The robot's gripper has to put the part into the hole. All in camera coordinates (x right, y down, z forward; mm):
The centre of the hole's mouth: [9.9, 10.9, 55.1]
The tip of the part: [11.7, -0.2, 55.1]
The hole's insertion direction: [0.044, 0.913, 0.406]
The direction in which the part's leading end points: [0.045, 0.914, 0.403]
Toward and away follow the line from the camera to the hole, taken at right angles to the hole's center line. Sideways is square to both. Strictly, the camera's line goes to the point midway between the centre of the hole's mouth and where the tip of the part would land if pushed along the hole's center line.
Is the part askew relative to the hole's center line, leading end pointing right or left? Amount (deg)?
0 deg
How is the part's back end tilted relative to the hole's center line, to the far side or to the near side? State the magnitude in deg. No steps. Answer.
0 deg
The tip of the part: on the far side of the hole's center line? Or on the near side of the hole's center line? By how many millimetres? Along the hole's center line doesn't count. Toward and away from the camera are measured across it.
Far side, 4.8 mm
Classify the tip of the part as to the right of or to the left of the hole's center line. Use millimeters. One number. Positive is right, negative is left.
1.3
